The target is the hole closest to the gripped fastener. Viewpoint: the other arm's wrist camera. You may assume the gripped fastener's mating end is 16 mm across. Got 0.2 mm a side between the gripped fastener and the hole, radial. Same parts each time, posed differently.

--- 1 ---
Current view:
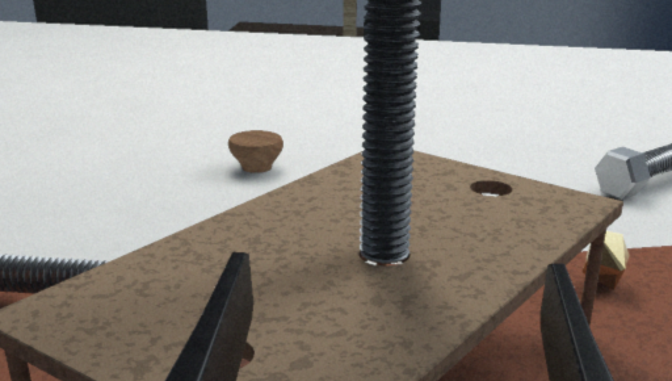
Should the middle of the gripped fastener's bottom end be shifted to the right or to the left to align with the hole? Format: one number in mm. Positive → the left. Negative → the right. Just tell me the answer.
0.0
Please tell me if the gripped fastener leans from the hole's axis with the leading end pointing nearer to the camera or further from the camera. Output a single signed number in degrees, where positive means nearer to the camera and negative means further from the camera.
0
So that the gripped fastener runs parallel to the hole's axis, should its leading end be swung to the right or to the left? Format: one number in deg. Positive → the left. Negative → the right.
0

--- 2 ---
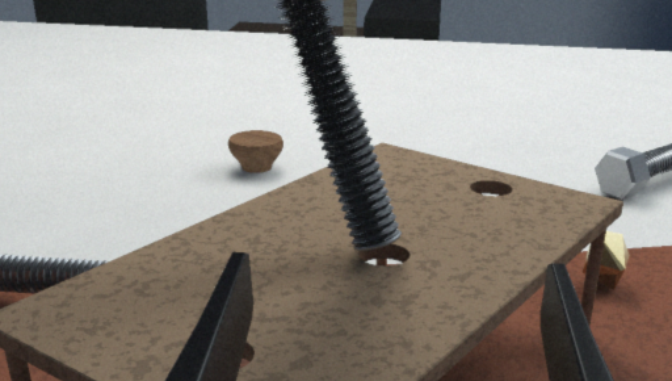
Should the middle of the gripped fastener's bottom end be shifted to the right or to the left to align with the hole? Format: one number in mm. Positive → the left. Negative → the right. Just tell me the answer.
-2.1
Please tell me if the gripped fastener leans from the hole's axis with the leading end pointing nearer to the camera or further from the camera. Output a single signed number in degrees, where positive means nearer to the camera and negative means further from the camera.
10
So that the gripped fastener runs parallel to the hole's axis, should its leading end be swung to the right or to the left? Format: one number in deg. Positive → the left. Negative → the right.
19

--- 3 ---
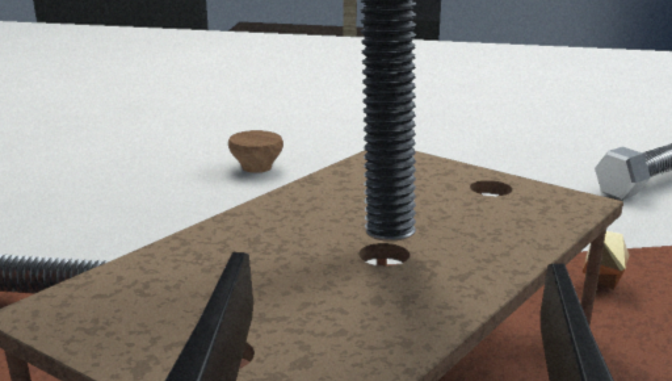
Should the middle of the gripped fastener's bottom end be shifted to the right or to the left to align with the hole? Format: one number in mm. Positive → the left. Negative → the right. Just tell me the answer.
1.7
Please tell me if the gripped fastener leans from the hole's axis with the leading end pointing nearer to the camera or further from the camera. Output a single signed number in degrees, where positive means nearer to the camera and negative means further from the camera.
3
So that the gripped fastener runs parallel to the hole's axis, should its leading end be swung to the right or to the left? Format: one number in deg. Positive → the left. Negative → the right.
2

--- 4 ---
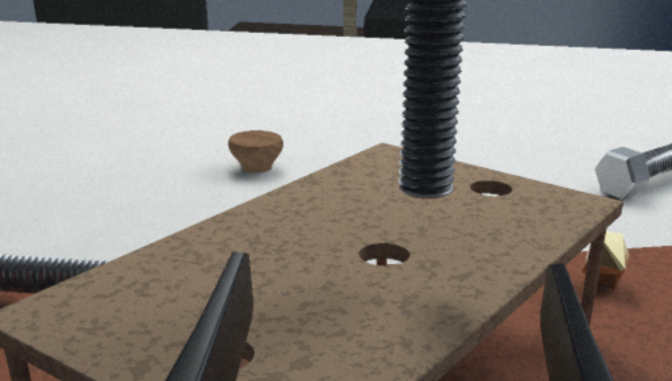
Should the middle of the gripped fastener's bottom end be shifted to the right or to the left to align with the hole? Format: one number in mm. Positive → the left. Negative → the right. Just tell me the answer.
11.5
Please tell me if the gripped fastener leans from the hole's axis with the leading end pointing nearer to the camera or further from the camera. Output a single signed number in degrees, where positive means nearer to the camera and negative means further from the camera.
0
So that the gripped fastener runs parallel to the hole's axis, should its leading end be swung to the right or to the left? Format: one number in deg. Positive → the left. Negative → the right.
0

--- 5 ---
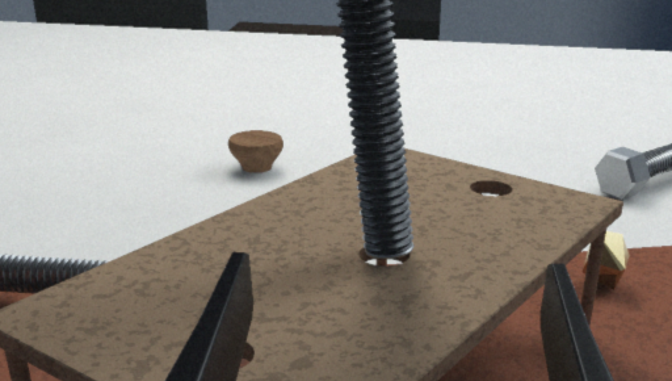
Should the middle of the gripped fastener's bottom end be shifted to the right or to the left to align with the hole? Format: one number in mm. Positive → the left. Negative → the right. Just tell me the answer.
1.5
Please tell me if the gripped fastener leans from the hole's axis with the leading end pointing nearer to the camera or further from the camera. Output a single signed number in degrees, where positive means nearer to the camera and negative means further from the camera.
2
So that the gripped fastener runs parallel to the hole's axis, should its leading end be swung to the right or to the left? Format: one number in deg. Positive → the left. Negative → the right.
7

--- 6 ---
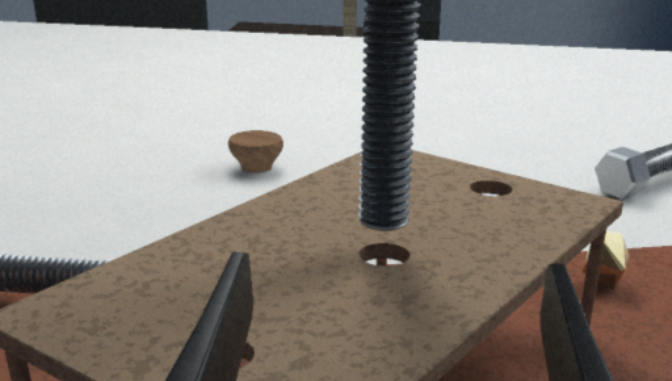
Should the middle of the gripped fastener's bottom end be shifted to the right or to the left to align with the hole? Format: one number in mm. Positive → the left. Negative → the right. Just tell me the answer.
-0.5
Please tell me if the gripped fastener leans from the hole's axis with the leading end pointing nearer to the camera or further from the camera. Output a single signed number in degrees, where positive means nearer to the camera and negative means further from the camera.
0
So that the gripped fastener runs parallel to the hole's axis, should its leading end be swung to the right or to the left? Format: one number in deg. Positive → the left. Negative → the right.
0

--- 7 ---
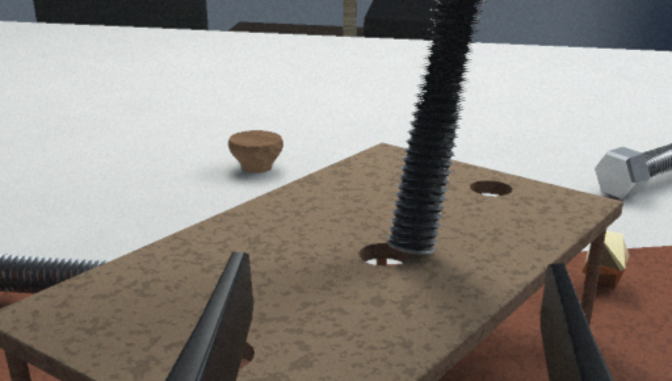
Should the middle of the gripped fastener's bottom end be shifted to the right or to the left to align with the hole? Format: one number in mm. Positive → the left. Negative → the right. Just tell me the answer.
8.1
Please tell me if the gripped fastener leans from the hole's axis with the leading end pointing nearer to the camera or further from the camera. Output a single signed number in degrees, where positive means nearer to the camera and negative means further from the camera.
11
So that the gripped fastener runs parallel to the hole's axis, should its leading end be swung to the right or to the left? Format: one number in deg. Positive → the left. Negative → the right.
-8

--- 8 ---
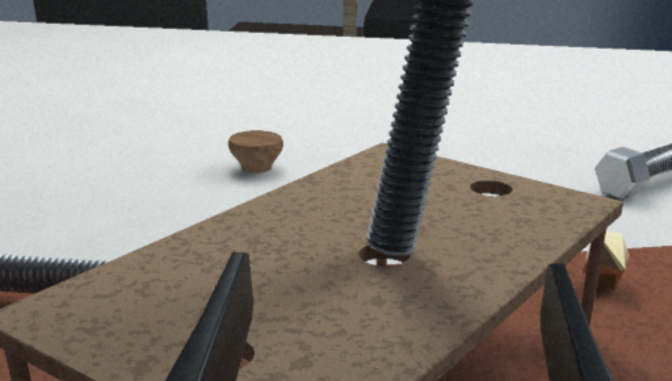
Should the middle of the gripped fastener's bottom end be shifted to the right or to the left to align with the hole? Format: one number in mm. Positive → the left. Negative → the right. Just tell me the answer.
1.7
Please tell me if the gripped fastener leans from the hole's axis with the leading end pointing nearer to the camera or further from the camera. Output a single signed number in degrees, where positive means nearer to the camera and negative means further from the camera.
1
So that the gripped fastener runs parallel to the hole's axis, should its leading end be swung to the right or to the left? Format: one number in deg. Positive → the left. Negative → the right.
-10
